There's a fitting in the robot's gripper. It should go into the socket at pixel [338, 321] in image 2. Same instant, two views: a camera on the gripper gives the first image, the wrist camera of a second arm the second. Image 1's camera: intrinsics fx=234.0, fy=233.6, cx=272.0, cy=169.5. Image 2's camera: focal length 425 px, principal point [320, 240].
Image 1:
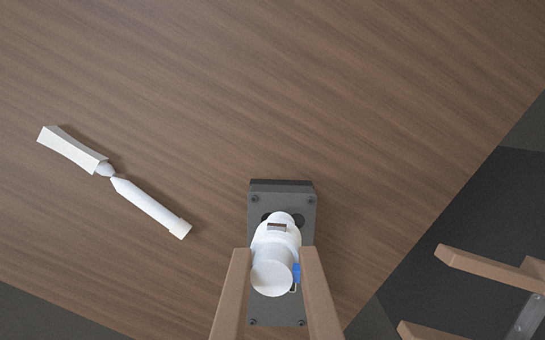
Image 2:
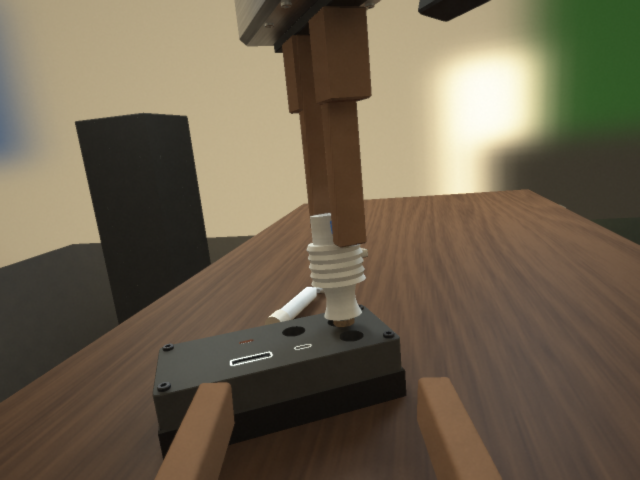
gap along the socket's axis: 2 mm
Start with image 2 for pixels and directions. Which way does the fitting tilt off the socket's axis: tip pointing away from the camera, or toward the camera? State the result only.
toward
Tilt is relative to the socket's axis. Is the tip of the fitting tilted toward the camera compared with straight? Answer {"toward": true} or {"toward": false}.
{"toward": true}
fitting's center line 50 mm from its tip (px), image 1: [274, 259]
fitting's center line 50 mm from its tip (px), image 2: [333, 241]
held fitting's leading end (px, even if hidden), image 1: [281, 221]
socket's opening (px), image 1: [269, 220]
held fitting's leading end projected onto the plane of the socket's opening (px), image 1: [280, 220]
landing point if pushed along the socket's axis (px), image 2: [344, 327]
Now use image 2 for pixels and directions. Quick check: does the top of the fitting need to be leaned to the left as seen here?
No.
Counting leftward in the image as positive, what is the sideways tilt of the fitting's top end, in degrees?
3°
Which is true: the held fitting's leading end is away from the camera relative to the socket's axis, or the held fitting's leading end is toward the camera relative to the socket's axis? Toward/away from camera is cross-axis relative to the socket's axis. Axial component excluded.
toward
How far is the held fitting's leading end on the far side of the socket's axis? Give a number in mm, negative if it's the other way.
-9
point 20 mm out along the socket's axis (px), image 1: [269, 232]
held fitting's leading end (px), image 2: [344, 323]
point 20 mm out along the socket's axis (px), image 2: [335, 291]
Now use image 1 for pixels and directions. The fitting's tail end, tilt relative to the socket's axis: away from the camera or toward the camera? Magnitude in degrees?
0°
